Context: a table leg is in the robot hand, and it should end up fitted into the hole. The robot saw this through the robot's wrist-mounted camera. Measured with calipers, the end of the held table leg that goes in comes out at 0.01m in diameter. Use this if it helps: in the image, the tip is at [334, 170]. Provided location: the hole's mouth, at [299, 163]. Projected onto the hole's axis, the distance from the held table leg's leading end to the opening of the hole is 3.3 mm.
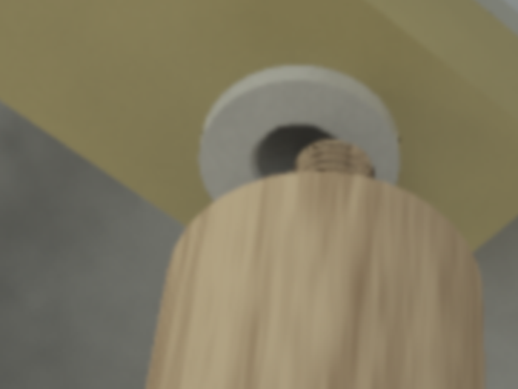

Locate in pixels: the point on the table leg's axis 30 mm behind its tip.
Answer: [319, 355]
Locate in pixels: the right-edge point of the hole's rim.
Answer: [343, 165]
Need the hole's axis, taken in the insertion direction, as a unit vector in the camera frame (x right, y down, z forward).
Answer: [0.00, -0.47, 0.89]
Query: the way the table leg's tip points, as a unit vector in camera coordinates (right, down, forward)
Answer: [0.03, -0.47, 0.88]
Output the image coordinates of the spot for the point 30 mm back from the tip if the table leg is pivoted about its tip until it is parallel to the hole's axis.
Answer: [328, 353]
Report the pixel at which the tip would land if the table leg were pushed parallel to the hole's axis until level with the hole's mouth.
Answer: [334, 154]
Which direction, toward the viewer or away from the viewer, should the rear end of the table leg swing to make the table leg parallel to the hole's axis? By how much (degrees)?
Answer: Toward, 1 degree
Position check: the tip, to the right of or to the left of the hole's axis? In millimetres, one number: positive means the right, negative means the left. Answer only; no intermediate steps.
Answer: 4.3
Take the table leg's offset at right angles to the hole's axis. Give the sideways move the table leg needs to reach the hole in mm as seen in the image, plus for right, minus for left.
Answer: -4.3 mm
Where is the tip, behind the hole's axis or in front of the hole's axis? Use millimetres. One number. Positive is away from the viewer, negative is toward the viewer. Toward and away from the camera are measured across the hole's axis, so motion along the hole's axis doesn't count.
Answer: -1.7
